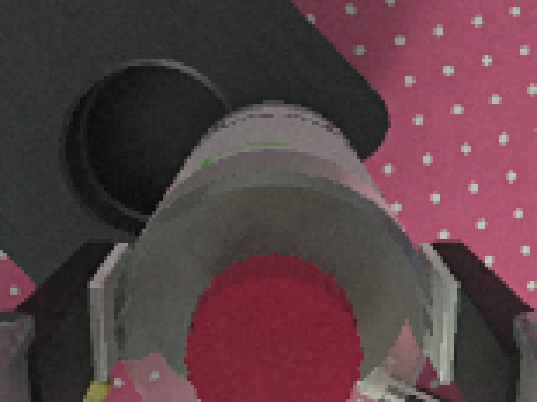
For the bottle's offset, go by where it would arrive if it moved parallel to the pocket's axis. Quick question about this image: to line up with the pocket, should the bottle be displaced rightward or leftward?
It should be displaced leftward.
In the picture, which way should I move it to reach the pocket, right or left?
left
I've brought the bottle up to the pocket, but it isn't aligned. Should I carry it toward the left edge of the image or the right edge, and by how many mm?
The left edge, 38.4 mm
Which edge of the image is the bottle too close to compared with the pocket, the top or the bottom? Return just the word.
bottom
